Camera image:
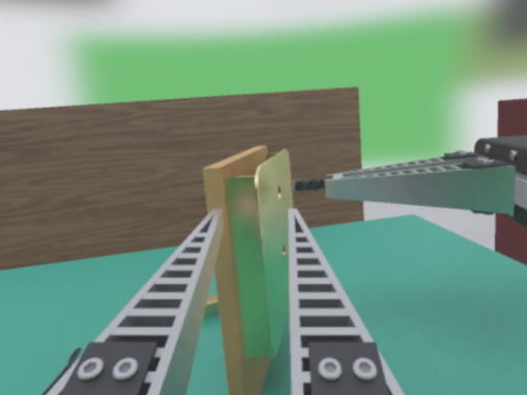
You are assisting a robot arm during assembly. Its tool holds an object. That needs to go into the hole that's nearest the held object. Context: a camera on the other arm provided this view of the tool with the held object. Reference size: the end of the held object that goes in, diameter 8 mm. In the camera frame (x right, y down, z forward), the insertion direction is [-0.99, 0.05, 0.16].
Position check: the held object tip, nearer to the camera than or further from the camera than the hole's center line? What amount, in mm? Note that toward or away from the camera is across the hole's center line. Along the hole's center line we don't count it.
Can't tell exactly from this view: somewhere between 14.0 mm nearer and 1.0 mm further. A closer look or another angle would help.
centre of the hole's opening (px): (279, 192)
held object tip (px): (294, 185)
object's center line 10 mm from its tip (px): (310, 185)
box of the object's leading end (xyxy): [293, 179, 295, 192]
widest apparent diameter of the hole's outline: 15 px
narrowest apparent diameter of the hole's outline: 3 px
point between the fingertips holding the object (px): (326, 185)
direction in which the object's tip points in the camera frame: [-0.99, 0.05, 0.16]
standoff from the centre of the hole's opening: 9.5 mm
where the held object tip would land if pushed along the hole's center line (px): (278, 186)
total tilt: 0°
